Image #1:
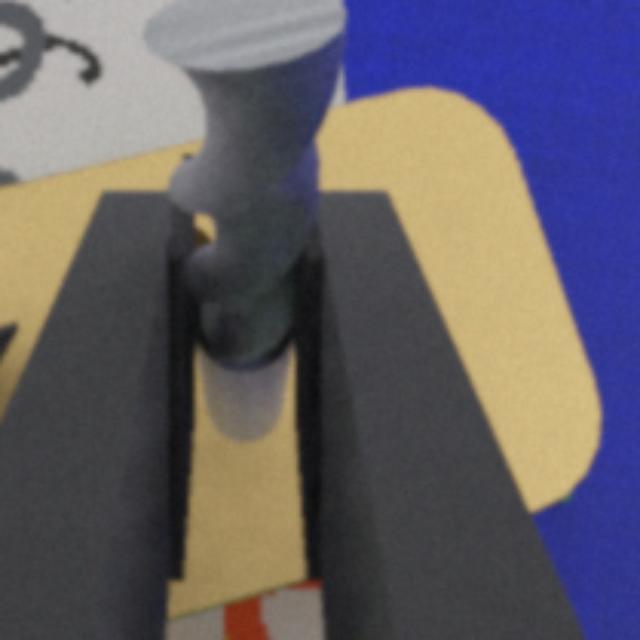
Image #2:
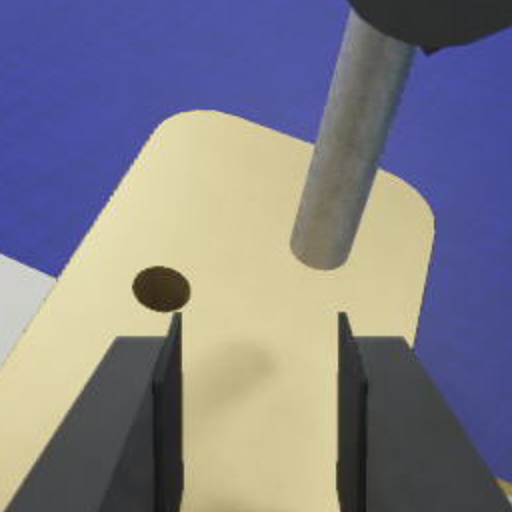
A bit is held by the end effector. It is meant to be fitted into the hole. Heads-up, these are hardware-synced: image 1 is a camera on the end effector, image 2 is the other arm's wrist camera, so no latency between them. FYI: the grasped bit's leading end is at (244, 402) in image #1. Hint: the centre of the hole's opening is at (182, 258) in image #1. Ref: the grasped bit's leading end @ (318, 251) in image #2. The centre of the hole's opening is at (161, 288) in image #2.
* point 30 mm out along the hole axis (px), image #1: (184, 196)
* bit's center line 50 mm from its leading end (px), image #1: (244, 290)
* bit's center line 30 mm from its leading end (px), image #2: (376, 56)
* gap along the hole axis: 15.1 mm
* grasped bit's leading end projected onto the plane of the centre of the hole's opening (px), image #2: (288, 326)
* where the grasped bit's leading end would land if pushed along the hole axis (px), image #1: (238, 416)
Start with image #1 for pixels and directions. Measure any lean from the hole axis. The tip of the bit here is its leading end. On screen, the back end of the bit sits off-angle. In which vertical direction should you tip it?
Down
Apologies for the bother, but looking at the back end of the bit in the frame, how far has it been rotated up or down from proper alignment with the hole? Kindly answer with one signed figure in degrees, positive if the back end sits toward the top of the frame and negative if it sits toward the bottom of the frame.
+3°
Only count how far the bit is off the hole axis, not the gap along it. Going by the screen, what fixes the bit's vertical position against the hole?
Bring it higher
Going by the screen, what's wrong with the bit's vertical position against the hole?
It's low
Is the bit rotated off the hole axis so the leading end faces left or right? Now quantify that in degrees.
right, 3°
